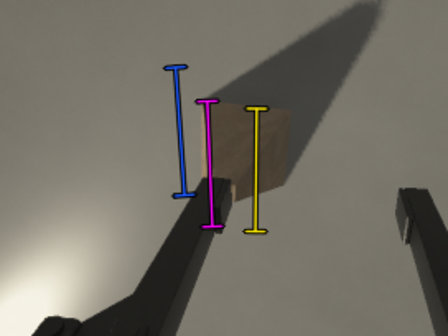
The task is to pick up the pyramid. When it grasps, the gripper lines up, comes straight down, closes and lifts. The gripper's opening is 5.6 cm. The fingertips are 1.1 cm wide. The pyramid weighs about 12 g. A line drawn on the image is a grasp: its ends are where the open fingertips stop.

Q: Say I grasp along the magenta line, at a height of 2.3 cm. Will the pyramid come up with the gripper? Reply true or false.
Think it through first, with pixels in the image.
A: Open fingertips: (212, 226) and (207, 101)
Way in: clear.
The fingers overlap it by 1.1 cm from their tips.
Width at the pads: 1.6 cm
Once gripped, the pads press on it about 25° from head-on.
Weight: about 12 g
Center of mass: (239, 157), 0.6 cm horizontally from the middle of where it's gripped
The pads can hold that.
Answer: true
